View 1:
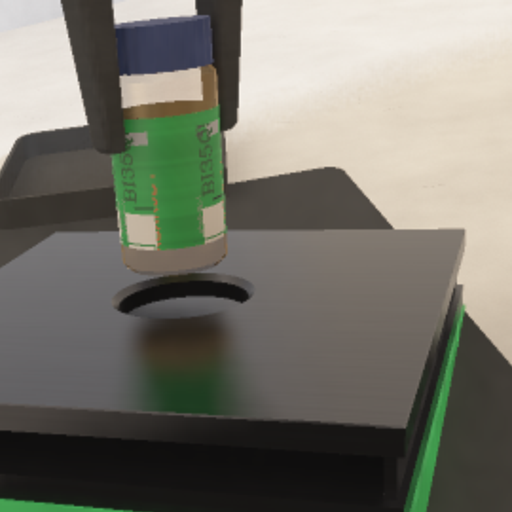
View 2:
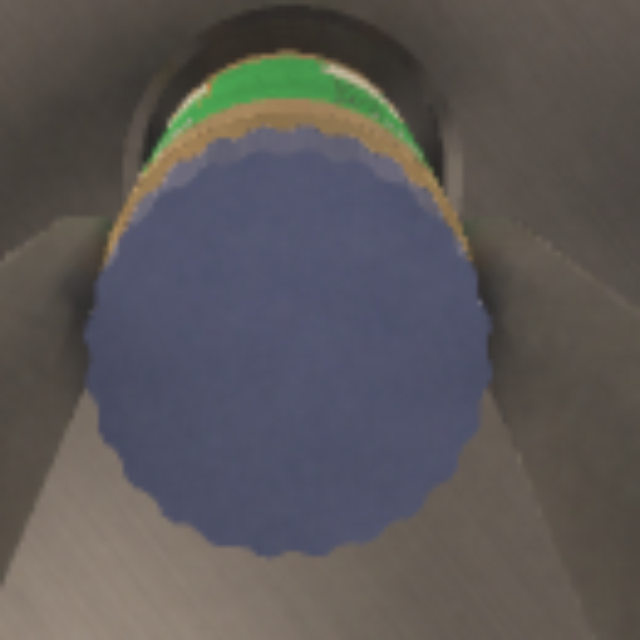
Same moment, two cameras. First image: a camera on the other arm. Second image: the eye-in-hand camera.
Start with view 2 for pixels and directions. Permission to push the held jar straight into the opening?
Yes. It's lined up and straight, so guide it straight in.
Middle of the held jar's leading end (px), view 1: (175, 262)
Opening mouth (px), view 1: (182, 294)
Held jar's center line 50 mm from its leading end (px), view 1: (161, 91)
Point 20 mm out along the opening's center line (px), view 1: (177, 230)
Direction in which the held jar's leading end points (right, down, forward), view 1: [0.10, 0.89, 0.44]
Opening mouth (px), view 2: (292, 175)
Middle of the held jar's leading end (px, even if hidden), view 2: (286, 180)
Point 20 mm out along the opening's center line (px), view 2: (293, 207)
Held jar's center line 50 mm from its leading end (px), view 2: (287, 287)
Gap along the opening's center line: 10.1 mm
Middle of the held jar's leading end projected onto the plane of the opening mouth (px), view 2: (286, 165)
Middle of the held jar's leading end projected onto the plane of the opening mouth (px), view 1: (178, 294)
